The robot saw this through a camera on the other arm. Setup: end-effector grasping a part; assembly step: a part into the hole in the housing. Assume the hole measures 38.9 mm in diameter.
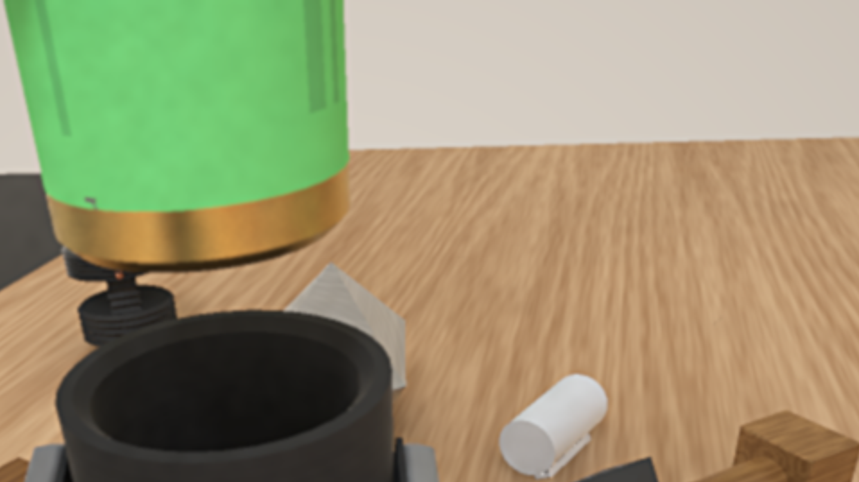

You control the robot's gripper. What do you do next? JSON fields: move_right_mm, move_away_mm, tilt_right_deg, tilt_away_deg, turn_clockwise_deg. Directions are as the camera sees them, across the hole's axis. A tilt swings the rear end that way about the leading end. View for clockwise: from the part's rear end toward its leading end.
{"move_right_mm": 0.0, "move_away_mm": 0.0, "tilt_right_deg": 0, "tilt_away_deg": 0, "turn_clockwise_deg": 0}
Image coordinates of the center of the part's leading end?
(205, 227)
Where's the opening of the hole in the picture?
(224, 374)
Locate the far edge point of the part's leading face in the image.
(201, 193)
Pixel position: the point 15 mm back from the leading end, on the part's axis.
(190, 103)
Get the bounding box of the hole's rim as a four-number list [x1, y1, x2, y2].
[87, 320, 360, 444]
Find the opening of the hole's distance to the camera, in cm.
12.6 cm
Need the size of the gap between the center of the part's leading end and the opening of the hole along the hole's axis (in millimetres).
21.0
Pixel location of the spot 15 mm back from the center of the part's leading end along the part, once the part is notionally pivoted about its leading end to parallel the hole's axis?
(190, 103)
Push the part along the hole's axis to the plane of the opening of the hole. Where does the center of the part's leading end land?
(224, 374)
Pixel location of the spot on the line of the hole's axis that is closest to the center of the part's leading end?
(205, 227)
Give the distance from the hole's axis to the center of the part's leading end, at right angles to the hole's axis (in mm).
0.0
